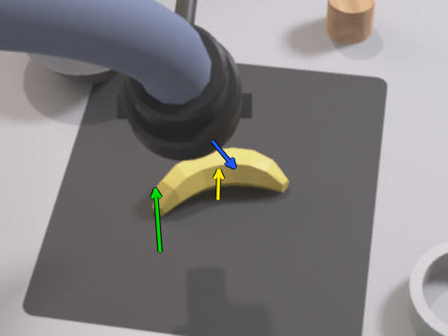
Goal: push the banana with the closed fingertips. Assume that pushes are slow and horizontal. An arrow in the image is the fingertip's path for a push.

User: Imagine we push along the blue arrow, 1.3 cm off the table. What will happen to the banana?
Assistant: It slides, and turns clockwise by about 30° (seen from above).
